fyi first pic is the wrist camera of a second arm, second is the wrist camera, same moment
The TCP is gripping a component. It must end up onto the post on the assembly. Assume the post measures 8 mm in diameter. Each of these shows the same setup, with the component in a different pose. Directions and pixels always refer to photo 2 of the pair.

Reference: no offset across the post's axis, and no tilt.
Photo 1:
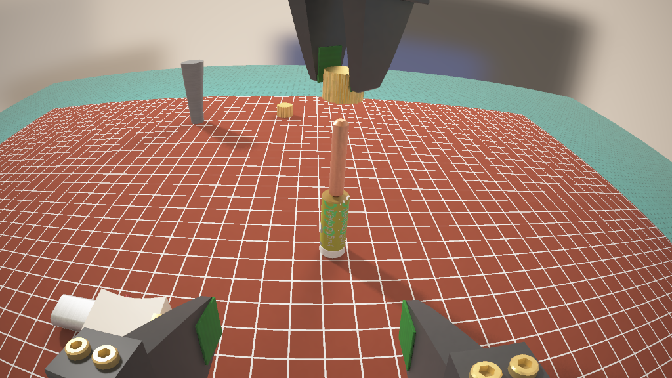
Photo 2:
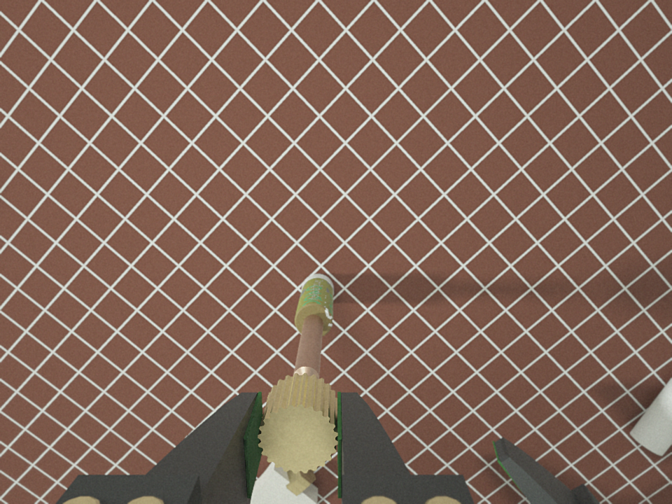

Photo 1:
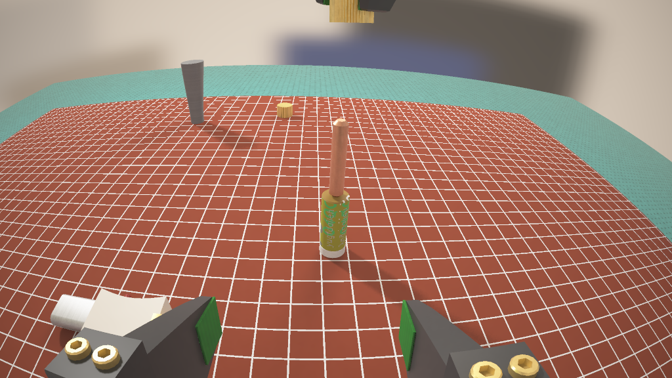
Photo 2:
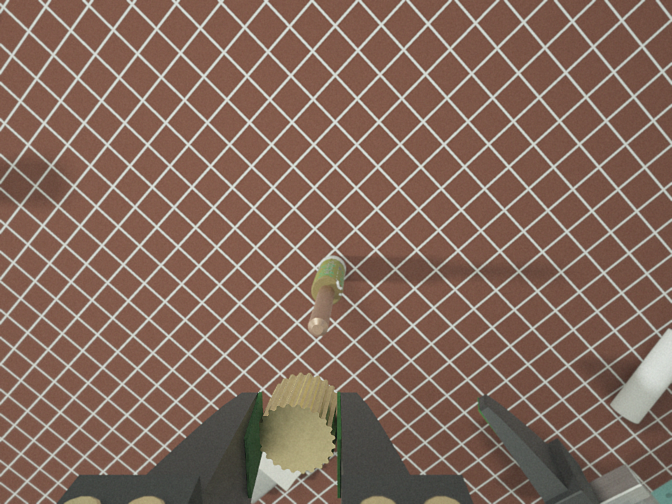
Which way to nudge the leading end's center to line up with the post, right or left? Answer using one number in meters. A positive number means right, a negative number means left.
-0.0021
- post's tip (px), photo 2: [317, 329]
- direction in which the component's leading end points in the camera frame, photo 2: [0.13, -0.24, 0.96]

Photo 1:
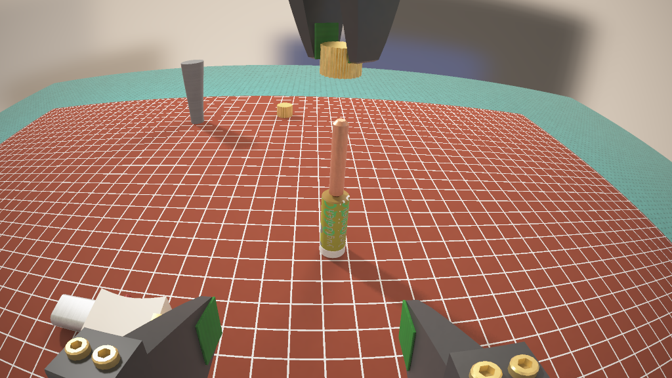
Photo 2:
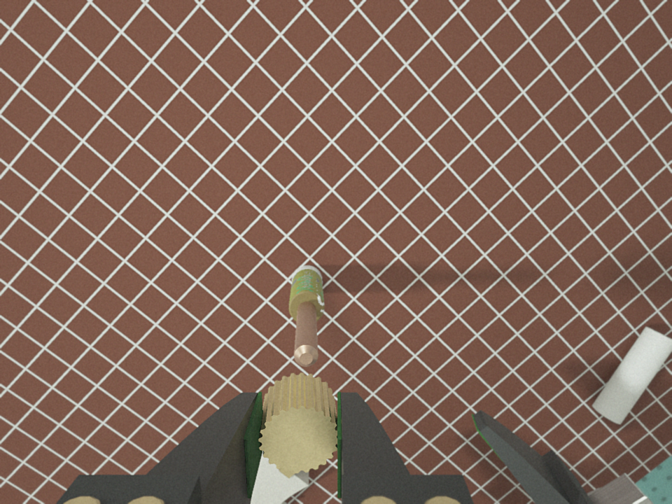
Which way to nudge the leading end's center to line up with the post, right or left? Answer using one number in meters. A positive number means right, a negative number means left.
0.0017
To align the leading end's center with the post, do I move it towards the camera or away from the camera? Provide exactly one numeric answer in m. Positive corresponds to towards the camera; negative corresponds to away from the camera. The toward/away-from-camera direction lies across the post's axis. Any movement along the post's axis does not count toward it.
0.0008
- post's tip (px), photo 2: [306, 358]
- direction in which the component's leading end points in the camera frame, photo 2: [-0.09, -0.28, 0.96]

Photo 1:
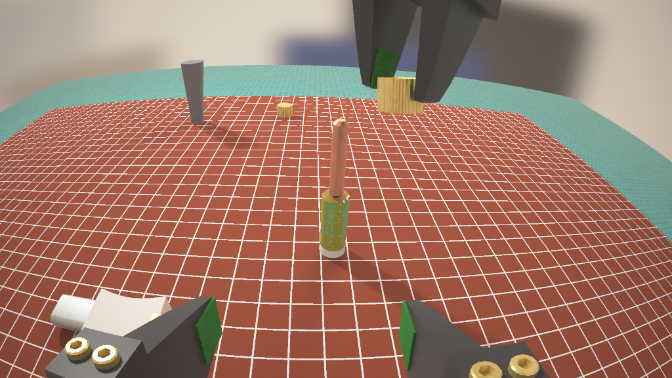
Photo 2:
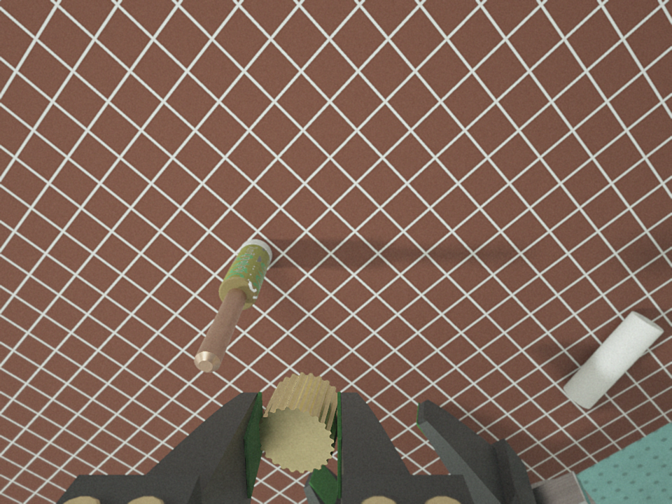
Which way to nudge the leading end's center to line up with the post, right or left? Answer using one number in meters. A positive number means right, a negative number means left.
-0.0312
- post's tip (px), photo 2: [205, 366]
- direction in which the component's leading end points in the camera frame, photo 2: [0.17, -0.30, 0.94]

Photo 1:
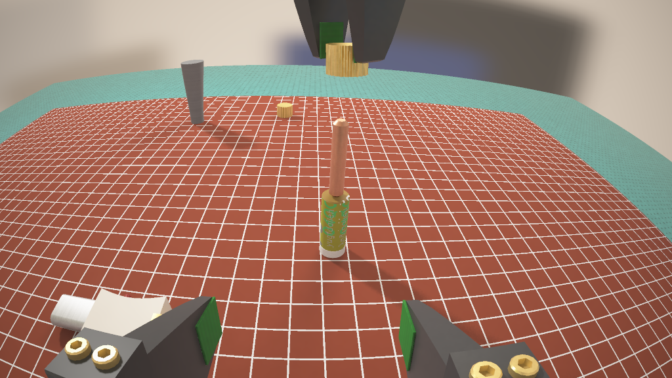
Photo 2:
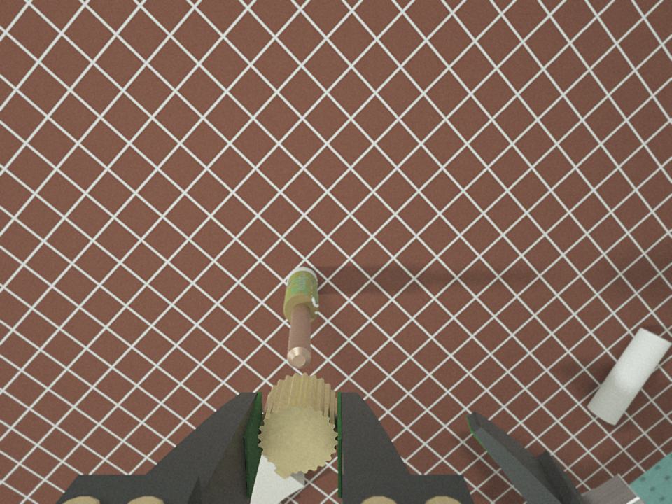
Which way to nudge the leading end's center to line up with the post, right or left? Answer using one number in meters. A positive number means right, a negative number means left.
-0.0015
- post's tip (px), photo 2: [299, 360]
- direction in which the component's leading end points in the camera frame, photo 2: [0.00, -0.24, 0.97]
